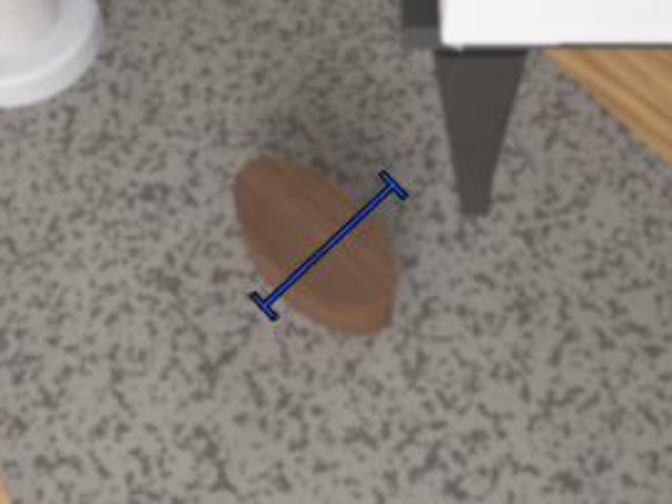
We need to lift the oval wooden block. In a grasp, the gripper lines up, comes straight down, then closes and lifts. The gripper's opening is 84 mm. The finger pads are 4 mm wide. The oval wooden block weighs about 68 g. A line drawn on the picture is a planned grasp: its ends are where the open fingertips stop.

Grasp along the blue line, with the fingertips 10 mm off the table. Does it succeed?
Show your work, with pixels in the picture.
Open fingertips: [263, 305] and [393, 185]
Way in: clear.
The fingers overlap it by 24 mm from their tips.
Width at the pads: 46 mm
Once gripped, the pads press on it head-on.
Weight: about 68 g
Center of mass: [313, 245], 3 mm horizontally from the middle of where it's gripped
The pads can hold that.
Answer: Yes.
